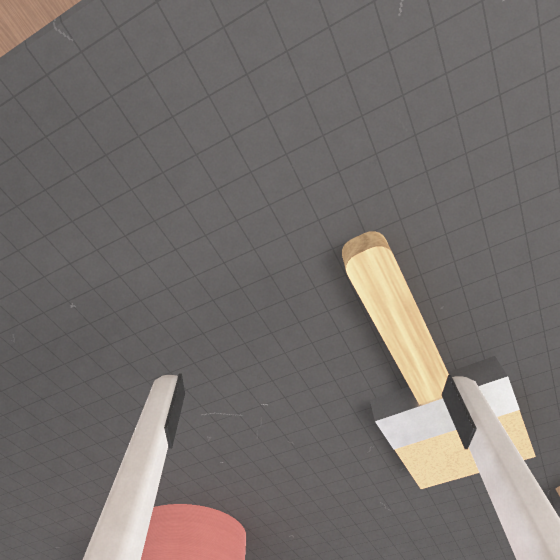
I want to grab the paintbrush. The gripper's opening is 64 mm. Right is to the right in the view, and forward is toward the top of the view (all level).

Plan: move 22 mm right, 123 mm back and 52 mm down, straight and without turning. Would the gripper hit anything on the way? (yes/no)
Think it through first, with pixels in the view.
Path of the gripper's tip: [314, 384] to [337, 471]
Height above the table: 71 mm to 19 mm
Nothing is in the way.
Answer: no

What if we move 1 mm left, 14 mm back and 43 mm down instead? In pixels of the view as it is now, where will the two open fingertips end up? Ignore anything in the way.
[210, 316] and [392, 318]

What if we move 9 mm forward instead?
[178, 355] and [453, 356]

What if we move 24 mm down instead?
[199, 320] and [415, 321]
